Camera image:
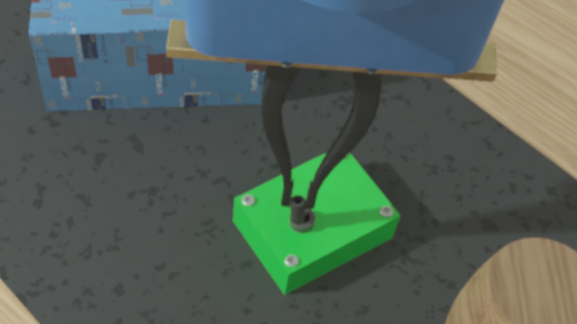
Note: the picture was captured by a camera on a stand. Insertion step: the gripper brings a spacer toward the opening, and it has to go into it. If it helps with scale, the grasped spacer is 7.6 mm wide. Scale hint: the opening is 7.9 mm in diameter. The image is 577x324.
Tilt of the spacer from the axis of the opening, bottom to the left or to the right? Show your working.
Bottom at [296, 218]
10 mm back along its center line: [297, 208]
If it were straight, that would be at [298, 208]
The difference has a component of 1.2 px to the left
At about 1.91 px/mm, that's 1.2 / 1.91 = 0.6 mm
Its upper end leans asin(0.6 / 10) = 3° that way, so its bottom points to the right
=> Right
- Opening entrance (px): [303, 216]
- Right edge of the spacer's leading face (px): [303, 219]
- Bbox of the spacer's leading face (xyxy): [289, 212, 304, 224]
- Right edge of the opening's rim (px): [310, 217]
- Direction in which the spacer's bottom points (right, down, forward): [0.10, 0.50, 0.86]
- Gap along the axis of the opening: 0.3 mm
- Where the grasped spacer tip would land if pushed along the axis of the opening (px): [296, 218]
